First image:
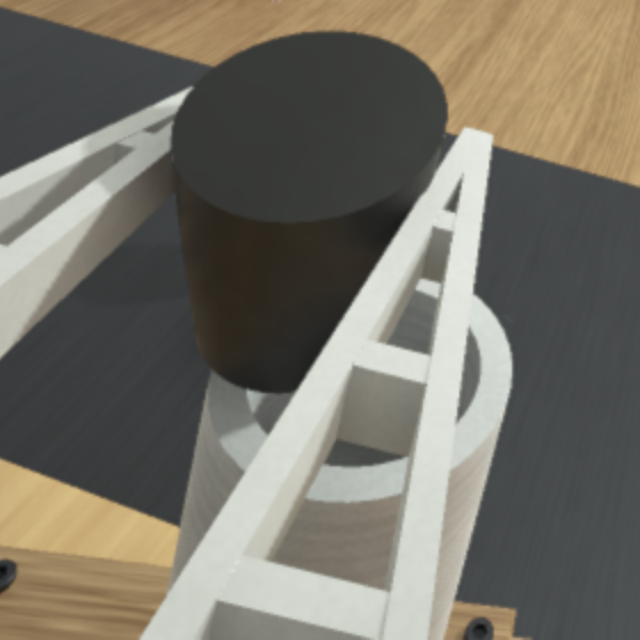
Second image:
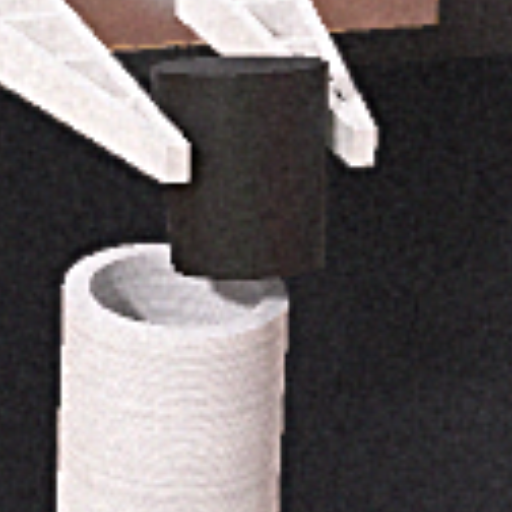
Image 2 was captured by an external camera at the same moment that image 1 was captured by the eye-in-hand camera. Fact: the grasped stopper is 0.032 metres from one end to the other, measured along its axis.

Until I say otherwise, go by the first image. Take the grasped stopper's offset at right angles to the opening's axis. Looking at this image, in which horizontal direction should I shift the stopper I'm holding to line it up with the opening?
To the right.

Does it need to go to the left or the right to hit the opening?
right

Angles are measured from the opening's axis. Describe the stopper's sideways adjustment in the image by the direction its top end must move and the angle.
Right, 4°

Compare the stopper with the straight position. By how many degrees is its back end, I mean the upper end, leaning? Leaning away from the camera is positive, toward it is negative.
-14°

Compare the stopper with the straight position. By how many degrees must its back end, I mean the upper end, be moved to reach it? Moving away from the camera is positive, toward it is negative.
+14°

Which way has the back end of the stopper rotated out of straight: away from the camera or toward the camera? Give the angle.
Toward the camera, 14°

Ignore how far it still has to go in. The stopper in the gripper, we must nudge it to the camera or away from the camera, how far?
To the camera, 6 mm.

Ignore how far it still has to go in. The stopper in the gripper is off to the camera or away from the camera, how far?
Away from the camera, 6 mm.
